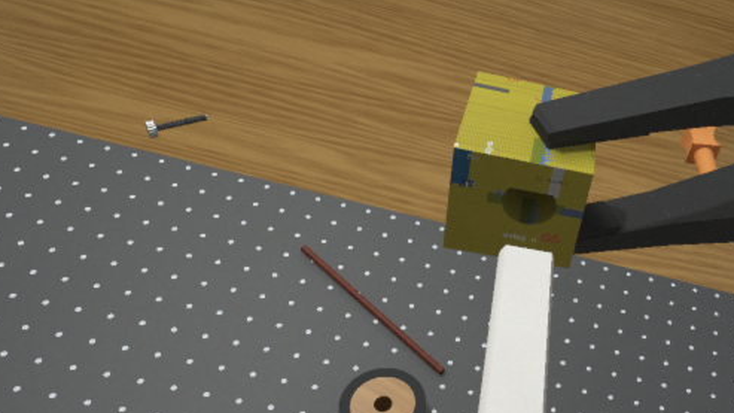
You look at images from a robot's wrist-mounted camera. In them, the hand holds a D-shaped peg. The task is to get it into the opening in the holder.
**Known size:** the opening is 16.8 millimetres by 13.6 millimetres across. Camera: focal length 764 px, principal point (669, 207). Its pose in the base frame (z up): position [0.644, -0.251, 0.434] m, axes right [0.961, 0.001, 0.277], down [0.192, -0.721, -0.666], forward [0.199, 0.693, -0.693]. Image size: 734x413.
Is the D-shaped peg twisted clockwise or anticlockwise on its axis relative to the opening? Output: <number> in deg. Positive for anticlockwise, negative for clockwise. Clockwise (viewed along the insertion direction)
-3

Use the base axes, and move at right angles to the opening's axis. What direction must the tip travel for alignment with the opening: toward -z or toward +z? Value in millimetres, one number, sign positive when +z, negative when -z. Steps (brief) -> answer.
Move to the right ≈ -1.8 mm, along [1.00, 0.00, 0.04]
Move away from the viewer ≈ 5.0 mm, along [0.04, -0.11, -0.99]
z: -1.8 × 0.04 + 5.0 × -0.99 = -5.0 mm
Answer: -5.0

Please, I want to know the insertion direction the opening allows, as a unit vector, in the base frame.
[0.00, 0.99, -0.11]

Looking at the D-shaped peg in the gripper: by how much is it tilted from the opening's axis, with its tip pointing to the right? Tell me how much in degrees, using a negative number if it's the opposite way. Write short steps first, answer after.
Tip at (526, 259)
30 mm back along its center line: (518, 346)
If it were straight, that would be at (512, 344)
The difference has a component of 6.2 px to the right
At about 4.1 px/mm, that's 6.2 / 4.1 = 1.5 mm
Its back end leans asin(1.5 / 30) = 3° that way, so its tip points to the left
Answer: -3

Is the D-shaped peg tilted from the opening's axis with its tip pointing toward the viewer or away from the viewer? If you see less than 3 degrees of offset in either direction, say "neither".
neither

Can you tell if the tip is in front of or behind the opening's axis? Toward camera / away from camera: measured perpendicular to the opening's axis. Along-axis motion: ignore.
in front

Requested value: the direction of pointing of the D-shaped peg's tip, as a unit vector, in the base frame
[-0.05, 0.99, -0.09]
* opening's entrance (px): (529, 204)
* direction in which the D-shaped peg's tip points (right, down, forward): [-0.07, -0.67, 0.74]
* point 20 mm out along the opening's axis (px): (521, 248)
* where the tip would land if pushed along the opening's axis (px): (537, 192)
